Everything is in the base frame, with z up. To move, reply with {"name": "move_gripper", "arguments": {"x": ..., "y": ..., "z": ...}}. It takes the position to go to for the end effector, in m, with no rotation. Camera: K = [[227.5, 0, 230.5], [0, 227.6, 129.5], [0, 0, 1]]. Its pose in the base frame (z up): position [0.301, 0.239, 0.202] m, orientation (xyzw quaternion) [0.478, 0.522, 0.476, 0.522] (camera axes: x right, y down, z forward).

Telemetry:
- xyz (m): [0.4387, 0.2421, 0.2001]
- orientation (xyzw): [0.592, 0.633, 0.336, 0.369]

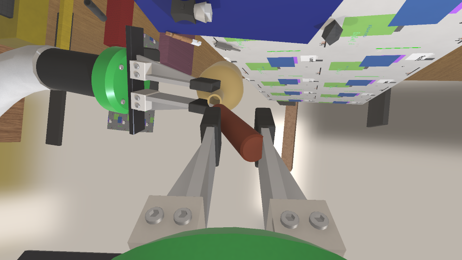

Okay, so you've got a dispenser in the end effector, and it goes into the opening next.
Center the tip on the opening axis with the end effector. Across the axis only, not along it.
{"name": "move_gripper", "arguments": {"x": 0.4391, "y": 0.2447, "z": 0.2011}}
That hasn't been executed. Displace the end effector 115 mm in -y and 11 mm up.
{"name": "move_gripper", "arguments": {"x": 0.4387, "y": 0.1271, "z": 0.2111}}
